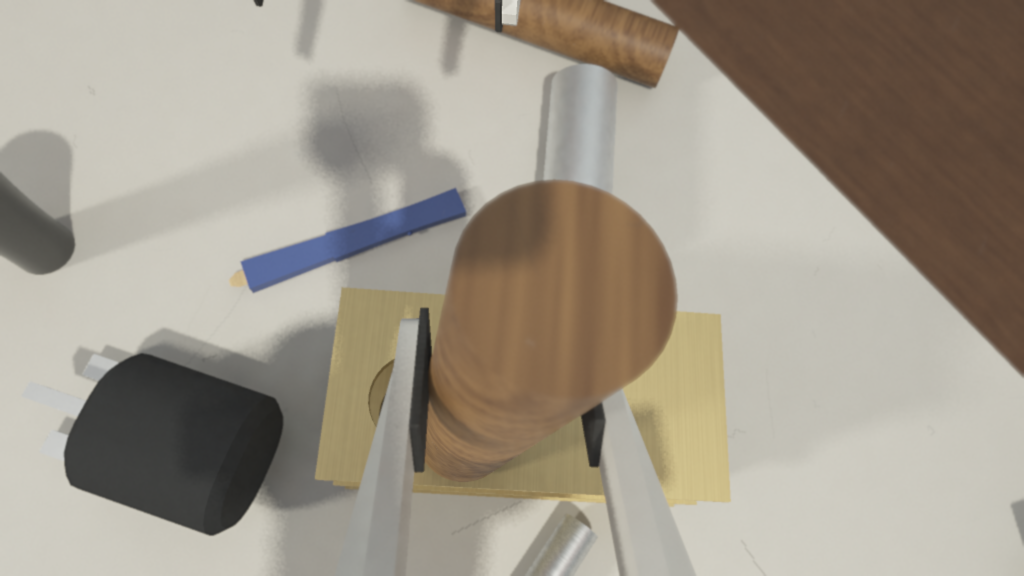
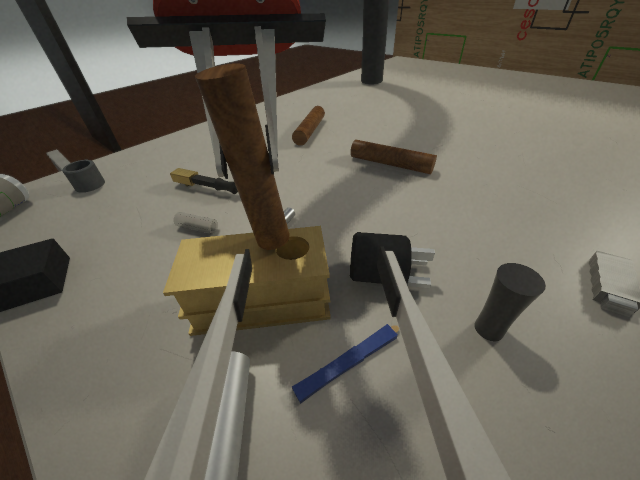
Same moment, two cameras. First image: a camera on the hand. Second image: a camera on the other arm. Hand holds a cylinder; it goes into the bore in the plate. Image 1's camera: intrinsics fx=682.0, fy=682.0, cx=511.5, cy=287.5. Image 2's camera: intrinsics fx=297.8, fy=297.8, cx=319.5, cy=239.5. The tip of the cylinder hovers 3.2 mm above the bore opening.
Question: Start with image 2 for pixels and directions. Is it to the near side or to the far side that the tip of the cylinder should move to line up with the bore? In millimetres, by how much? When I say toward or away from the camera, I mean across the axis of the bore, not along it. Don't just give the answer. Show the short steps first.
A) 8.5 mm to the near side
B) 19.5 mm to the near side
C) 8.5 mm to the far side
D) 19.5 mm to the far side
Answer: Tip at (273, 238), bore at (292, 247)
Gap along the axis ≈ 3.2 mm
Pushed straight in, it lands at (273, 241)
Its miss has a component of 8.9 px to the far side
Scale that way ≈ 1.05 px/mm
Offset = 8.9 / 1.05 = 8.5 mm
=> A

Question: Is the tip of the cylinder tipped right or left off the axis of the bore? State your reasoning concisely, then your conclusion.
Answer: Tip at (273, 238)
50 mm back along its center line: (251, 169)
If it were straight, that would be at (259, 167)
The difference has a component of 8.4 px left
At about 1.93 px/mm, that's 8.4 / 1.93 = 4.4 mm
Its upper end leans asin(4.4 / 50) = 5° that way, so its tip points right
=> right

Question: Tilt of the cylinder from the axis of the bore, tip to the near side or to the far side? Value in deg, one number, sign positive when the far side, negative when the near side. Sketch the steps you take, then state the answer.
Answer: Tip at (273, 238)
50 mm back along its center line: (251, 169)
If it were straight, that would be at (259, 167)
The difference has a component of 0.6 px to the near side
At about 0.9 px/mm, that's 0.6 / 0.9 = 0.7 mm
Its upper end leans asin(0.7 / 50) = 1° that way, so its tip points to the far side
=> +1

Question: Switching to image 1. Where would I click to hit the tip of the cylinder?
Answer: (464, 432)

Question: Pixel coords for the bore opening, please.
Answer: (415, 398)

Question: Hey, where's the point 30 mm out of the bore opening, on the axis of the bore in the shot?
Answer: (406, 370)

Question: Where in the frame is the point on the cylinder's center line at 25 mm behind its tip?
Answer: (476, 413)

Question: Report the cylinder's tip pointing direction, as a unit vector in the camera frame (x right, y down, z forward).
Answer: [-0.16, 0.34, 0.93]

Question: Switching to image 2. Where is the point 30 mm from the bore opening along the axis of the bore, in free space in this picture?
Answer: (287, 208)

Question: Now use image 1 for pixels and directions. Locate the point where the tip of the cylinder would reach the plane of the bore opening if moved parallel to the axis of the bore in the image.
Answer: (463, 434)

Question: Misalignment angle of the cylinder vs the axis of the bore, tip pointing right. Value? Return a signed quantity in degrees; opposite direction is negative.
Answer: -5

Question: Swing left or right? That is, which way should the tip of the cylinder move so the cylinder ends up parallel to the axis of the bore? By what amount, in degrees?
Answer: right, 5 deg
